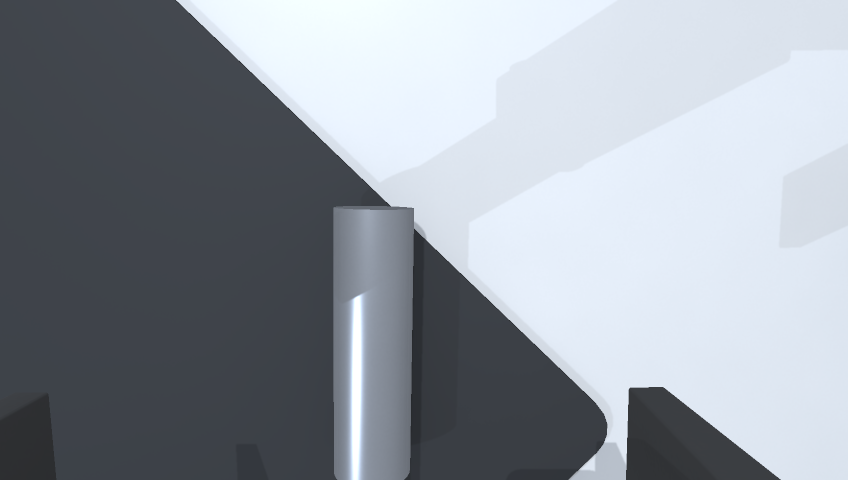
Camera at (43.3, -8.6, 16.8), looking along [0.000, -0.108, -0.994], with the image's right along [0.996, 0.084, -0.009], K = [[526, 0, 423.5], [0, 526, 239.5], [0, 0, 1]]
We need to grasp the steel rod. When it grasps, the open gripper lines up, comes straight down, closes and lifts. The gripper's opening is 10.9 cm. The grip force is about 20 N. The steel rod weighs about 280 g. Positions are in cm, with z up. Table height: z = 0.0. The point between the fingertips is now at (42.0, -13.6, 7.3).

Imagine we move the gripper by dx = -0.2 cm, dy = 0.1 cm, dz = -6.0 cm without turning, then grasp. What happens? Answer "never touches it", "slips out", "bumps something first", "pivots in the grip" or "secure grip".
secure grip
